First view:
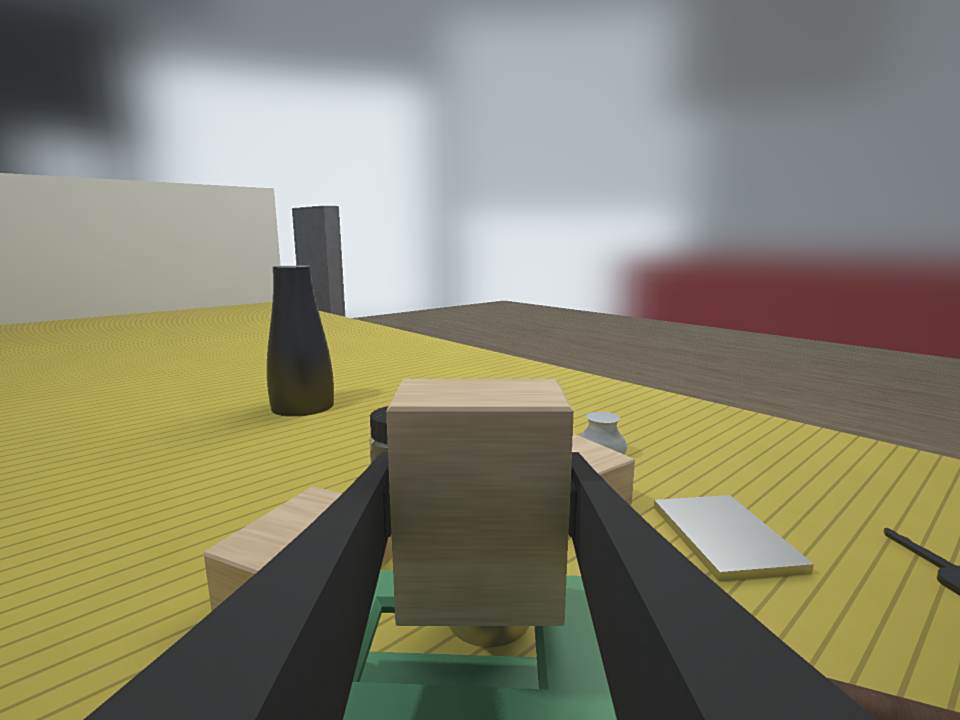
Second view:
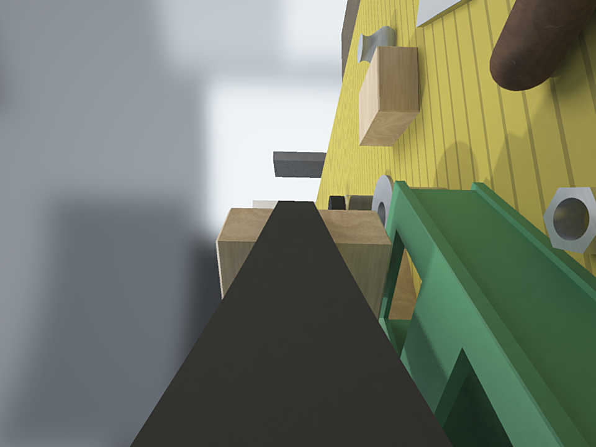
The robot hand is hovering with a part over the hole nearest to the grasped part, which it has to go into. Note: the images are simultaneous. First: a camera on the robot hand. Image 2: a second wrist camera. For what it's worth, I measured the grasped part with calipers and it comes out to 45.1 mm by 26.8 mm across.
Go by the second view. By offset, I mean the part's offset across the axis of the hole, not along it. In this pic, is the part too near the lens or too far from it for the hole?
Too far

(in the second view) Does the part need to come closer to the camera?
Yes.

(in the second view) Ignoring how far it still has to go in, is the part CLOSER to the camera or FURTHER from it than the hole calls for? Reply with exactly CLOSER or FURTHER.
FURTHER

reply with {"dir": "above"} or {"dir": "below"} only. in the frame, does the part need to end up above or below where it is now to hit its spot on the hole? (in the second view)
{"dir": "below"}
